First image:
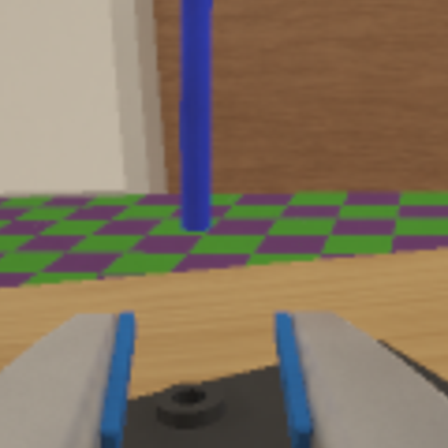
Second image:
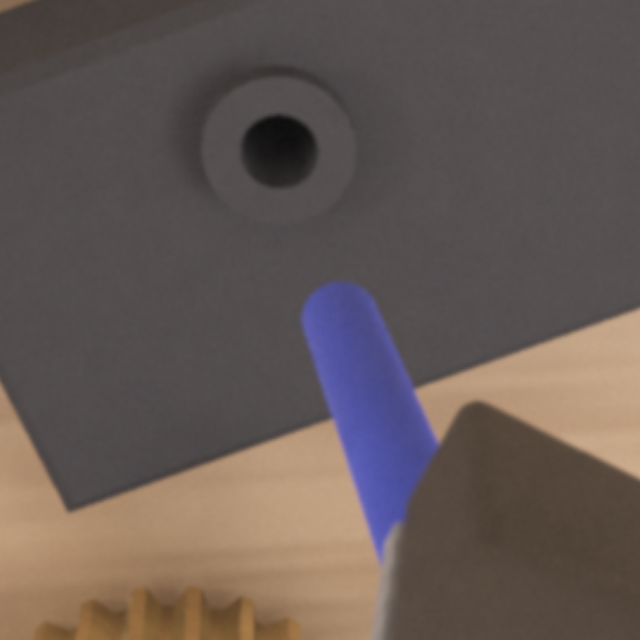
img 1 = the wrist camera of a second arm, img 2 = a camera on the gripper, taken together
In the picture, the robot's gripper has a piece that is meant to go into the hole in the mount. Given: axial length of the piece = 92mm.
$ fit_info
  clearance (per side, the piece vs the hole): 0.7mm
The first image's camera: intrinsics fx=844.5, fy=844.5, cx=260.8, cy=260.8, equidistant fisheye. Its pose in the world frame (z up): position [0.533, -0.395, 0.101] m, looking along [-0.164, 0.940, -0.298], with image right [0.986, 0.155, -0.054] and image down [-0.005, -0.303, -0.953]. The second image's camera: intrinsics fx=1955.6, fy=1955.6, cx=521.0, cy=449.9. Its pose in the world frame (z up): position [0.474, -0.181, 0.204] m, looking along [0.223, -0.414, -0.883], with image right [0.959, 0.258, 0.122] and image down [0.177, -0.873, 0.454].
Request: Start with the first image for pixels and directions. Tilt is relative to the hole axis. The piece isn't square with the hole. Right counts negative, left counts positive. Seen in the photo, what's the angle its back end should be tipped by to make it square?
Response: 4°
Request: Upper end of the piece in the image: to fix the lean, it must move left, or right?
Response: left
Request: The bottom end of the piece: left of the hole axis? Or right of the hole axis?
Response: Right
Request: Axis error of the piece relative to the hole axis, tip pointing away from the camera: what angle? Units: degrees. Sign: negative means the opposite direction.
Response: -7
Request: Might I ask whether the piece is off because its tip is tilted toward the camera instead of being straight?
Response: Yes
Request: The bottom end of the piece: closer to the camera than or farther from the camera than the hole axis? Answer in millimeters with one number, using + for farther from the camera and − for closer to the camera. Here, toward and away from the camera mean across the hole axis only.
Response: -2
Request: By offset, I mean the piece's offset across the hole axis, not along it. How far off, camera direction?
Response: 2 mm too close to the camera.
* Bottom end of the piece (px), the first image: [195, 228]
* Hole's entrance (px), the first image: [189, 396]
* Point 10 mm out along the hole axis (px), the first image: [185, 353]
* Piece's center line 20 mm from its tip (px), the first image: [195, 126]
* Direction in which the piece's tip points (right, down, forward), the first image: [-0.01, 0.98, 0.18]
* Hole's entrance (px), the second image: [279, 151]
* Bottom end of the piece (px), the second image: [340, 318]
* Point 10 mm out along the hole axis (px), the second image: [280, 186]
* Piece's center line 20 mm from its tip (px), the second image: [370, 396]
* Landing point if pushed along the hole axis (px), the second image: [324, 167]
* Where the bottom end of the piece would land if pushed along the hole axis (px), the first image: [209, 398]
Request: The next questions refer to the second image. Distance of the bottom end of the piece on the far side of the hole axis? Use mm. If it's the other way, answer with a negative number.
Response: 2
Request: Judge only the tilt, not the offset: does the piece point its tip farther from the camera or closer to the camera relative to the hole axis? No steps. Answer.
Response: Farther
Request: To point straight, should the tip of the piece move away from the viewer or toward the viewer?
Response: toward
